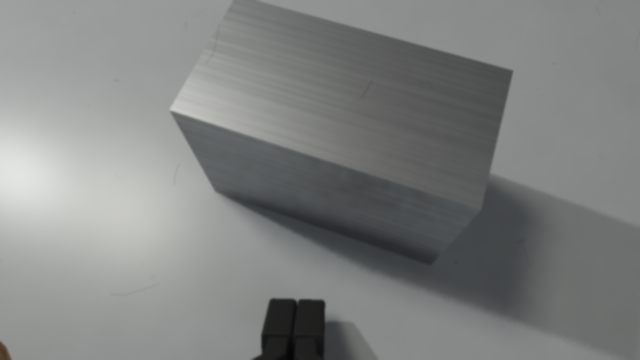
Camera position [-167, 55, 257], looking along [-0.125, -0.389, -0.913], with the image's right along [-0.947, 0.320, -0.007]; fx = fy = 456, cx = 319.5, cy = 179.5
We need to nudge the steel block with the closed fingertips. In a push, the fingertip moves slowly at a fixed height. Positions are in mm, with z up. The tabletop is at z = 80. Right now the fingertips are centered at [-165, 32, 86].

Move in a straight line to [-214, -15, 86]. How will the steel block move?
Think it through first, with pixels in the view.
The push goes from [297, 316] to [376, 167].
In the view, it goes mostly up.
The center of mass is at [340, 140]. Projected to the push's height, it's at [338, 170].
The push's line passes right of the center of mass.
Pushing up, right of the center of mass, turns it counterclockwise.
Answer: It slides, and turns counterclockwise by about 35° (seen from above).
